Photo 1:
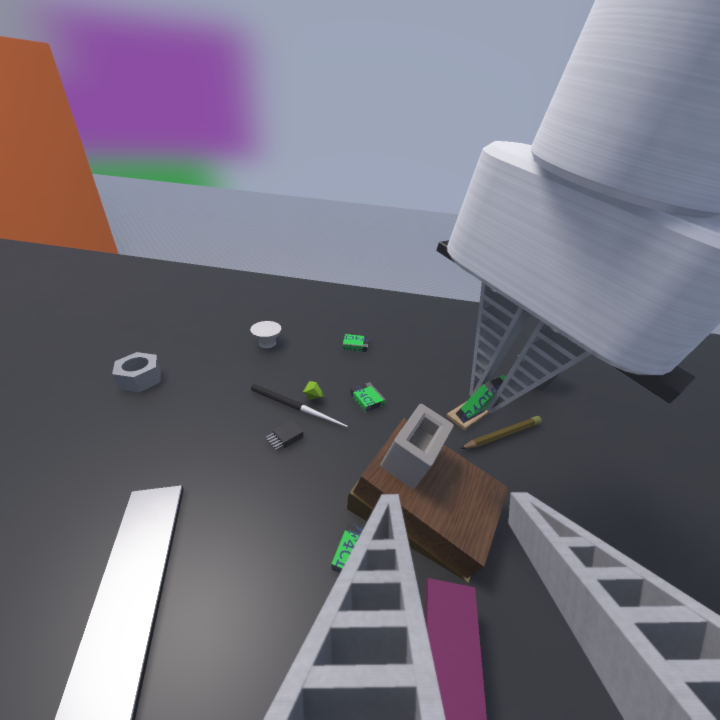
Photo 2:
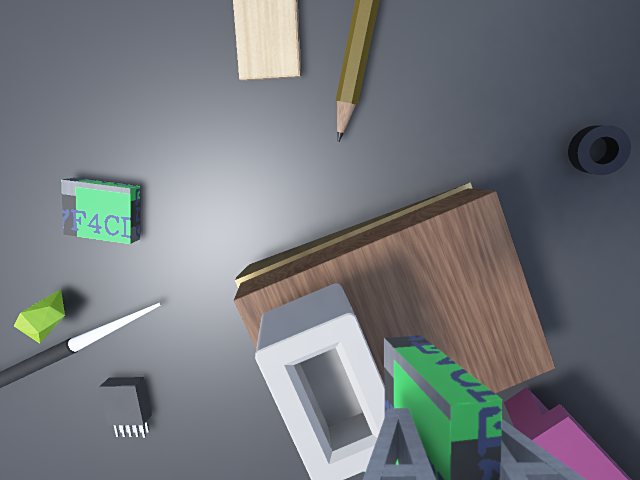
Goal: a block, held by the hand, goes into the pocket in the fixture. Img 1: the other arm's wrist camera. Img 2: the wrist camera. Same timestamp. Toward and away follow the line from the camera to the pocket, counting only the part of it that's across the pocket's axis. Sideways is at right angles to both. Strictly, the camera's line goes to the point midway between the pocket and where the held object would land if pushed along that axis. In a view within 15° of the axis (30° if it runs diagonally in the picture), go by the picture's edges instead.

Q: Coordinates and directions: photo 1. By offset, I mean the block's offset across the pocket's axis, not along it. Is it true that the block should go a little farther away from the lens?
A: No

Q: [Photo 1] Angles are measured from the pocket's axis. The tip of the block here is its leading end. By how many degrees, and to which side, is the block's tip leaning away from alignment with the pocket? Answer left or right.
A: 6 degrees, left

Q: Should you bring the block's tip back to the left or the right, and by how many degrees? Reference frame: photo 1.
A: The right, 6°

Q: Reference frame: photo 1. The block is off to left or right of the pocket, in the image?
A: Right

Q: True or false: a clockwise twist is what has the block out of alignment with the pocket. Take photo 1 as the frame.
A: True

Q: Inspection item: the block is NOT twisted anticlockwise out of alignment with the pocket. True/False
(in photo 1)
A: True

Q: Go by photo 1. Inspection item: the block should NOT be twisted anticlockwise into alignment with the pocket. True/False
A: False
